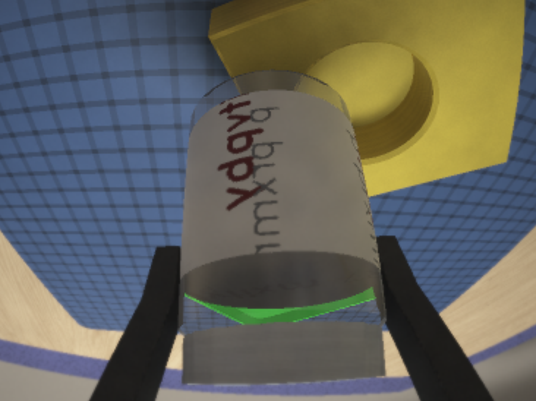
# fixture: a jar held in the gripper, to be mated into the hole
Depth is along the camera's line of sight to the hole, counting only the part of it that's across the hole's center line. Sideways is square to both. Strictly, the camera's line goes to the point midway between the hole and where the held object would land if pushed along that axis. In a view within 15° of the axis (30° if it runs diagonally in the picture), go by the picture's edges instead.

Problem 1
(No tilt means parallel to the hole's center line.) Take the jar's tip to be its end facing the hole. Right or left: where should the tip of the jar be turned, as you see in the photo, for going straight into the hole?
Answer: left
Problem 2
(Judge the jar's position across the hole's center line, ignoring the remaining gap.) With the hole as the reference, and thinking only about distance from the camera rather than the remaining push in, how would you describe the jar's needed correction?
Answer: Further from the camera
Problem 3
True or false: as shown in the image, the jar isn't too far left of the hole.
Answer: False
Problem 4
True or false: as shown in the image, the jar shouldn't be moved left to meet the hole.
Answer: True
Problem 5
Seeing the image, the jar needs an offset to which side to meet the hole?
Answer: The right
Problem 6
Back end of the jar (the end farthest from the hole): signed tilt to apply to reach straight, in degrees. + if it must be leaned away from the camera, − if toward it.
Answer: -10°
